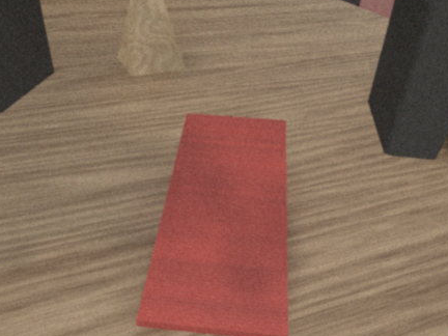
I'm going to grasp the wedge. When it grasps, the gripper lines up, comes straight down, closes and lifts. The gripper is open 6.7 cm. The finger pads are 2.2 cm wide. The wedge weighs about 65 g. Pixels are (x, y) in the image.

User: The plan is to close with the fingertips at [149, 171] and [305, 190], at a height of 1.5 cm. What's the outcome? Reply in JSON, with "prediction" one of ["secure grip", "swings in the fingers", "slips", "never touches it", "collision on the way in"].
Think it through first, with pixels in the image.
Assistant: Way in: clear.
The fingers overlap it by 0.4 cm from their tips.
Width at the pads: 4.9 cm
Once gripped, the pads press on it about 10° from head-on.
Weight: about 65 g
Center of mass: [228, 190], 0.1 cm horizontally from the middle of where it's gripped
The pads can hold that.
Answer: {"prediction": "secure grip"}
